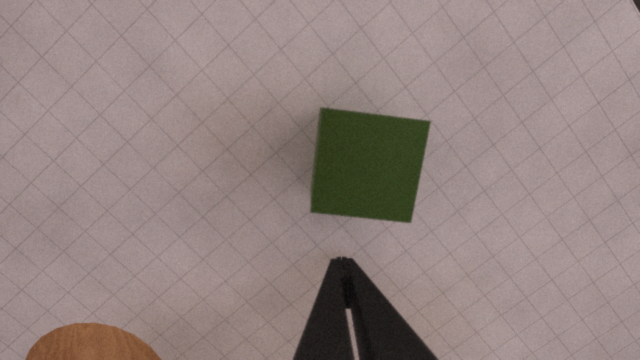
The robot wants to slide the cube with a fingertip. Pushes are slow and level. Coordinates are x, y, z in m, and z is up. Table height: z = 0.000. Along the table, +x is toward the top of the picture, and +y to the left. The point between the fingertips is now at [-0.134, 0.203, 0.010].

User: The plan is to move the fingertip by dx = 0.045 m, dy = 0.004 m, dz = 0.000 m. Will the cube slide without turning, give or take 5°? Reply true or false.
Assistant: false

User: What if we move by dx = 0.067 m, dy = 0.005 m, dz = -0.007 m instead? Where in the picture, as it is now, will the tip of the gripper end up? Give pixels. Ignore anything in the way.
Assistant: [327, 94]
